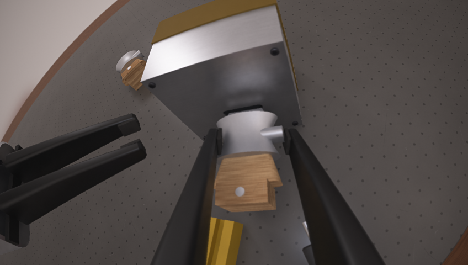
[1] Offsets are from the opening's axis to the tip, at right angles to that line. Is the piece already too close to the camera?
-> Yes
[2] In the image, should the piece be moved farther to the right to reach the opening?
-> No
